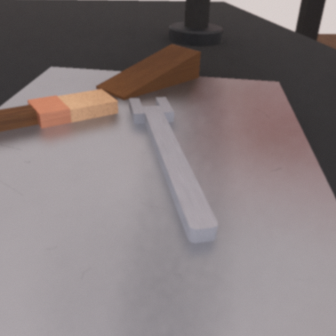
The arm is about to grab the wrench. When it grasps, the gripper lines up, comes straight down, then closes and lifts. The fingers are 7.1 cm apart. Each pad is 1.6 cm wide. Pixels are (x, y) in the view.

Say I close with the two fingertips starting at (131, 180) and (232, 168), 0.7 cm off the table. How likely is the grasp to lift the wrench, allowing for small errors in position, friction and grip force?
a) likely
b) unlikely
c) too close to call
c
